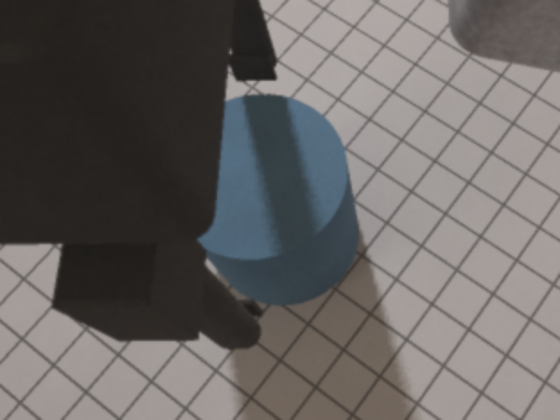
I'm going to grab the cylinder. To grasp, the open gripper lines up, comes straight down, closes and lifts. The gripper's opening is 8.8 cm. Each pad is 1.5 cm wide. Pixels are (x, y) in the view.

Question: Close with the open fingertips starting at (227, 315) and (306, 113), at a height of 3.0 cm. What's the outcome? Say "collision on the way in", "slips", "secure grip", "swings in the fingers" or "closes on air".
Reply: secure grip
